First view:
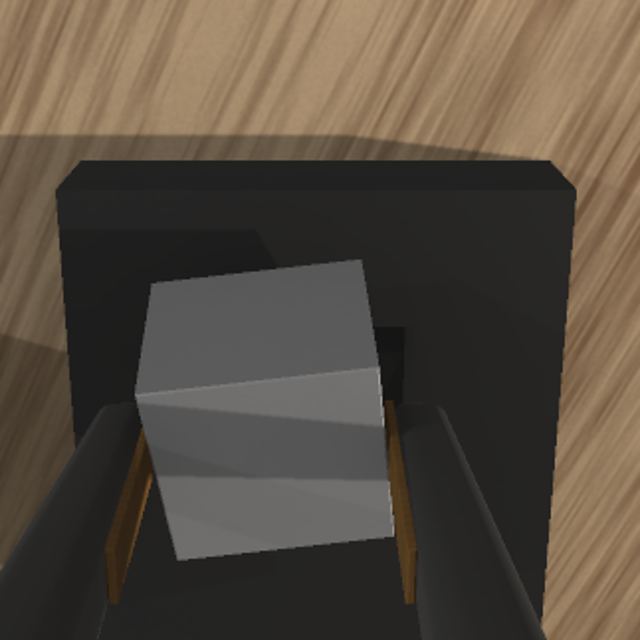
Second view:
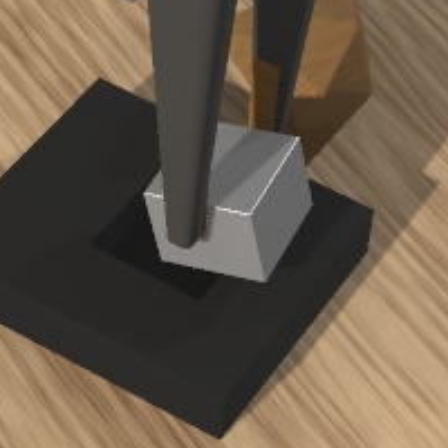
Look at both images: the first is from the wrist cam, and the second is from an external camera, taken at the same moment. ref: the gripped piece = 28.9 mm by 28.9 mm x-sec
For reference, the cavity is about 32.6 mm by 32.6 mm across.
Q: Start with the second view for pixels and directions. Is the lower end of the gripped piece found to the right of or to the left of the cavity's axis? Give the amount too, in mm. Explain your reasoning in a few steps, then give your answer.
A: Leading end at (237, 232), cavity at (179, 232)
Gap along the axis ≈ 4.2 mm
Pushed straight in, it lands at (236, 243)
Its miss has a component of 58.3 px to the right
Scale that way ≈ 3.95 px/mm
Offset = 58.3 / 3.95 = 14.8 mm
Final answer: Right, 14.8 mm

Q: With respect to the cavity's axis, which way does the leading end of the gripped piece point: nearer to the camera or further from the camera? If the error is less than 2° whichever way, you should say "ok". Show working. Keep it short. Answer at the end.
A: If it were straight, the gripped piece would be seen about 42° from end-on
It's seen about 47° from end-on
Its back end leans 47 - 42 = 5° further from the camera, so its leading end points nearer to the camera
Final answer: Nearer

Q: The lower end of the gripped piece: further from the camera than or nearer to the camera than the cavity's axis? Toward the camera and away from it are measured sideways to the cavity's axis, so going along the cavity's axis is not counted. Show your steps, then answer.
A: The second view: leading end at (237, 232), cavity at (179, 232)
The first view: leading end at (269, 352), cavity at (304, 425)
Let g be the gap along the axis, d the offset away from the second view's camera, and s the offset to the right in the second view
s ≈ 14.7 mm
In the second view it looks 0.7 mm out along the axis: 0.67 g + 0.74 d - 0.02 s = 0.7
In the first view it looks -5.1 mm across the axis (right is positive): -0.87 d - 0.49 s = -5.1
Solving: g = 4.2 mm, d = -2.4 mm
Final answer: Nearer

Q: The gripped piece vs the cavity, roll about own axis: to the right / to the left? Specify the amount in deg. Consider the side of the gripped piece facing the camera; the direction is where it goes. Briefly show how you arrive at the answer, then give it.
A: Across its leading end, its midline runs from (187, 222) to (289, 243)
Matched to the cavity, that would run from (190, 218) to (286, 247)
So it's rolled about 6° to the right
Final answer: Right, 6°

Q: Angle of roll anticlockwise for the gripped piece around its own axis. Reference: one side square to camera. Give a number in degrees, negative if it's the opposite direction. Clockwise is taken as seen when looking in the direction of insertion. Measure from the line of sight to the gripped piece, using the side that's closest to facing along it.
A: -34

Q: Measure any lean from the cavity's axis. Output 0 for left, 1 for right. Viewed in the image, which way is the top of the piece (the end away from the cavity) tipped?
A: 0

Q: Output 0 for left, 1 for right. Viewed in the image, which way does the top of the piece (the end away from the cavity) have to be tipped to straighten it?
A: 1

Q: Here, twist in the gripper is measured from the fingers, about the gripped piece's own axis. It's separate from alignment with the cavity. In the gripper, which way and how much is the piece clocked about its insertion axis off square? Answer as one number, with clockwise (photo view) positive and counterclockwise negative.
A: -6°

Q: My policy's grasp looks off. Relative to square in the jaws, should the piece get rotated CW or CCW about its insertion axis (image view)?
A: CW
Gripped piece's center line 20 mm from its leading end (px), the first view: (271, 452)
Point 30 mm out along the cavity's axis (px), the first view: (302, 546)
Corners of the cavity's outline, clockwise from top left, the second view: (160, 167), (267, 220), (199, 300), (89, 244)
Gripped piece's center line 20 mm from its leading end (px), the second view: (224, 174)
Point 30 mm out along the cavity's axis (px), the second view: (183, 149)
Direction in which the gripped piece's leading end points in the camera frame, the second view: [0.13, 0.72, 0.68]
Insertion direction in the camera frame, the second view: [-0.09, 0.67, 0.74]
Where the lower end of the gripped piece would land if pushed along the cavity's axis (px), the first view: (270, 340)
